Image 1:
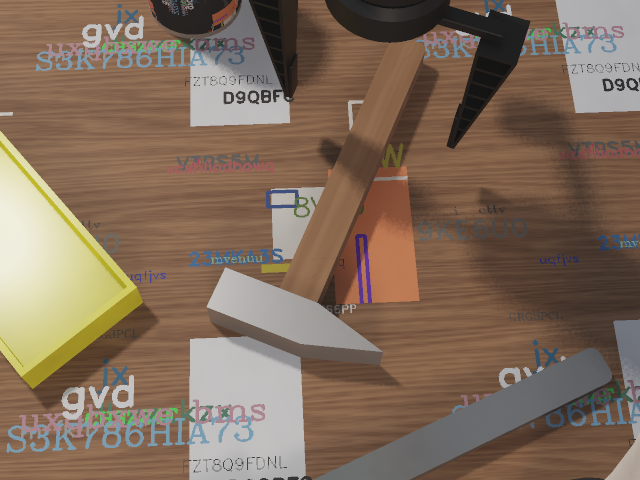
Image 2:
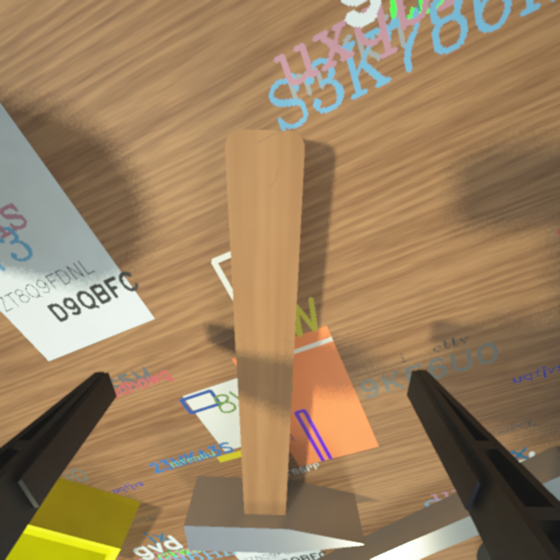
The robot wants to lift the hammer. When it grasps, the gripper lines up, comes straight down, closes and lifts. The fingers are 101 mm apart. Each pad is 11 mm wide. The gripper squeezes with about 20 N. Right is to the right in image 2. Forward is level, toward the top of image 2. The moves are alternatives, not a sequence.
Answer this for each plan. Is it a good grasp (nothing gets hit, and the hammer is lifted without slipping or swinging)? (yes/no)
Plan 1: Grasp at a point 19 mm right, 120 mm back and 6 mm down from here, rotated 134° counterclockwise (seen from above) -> no
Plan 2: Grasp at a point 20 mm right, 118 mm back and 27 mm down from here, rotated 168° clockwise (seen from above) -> no
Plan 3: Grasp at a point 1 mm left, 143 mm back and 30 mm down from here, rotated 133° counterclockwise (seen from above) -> yes
